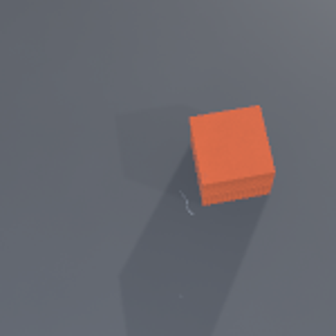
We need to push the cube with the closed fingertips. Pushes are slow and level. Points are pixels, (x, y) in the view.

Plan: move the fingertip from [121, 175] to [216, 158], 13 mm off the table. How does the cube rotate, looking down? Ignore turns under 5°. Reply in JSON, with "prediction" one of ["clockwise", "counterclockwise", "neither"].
{"prediction": "neither"}
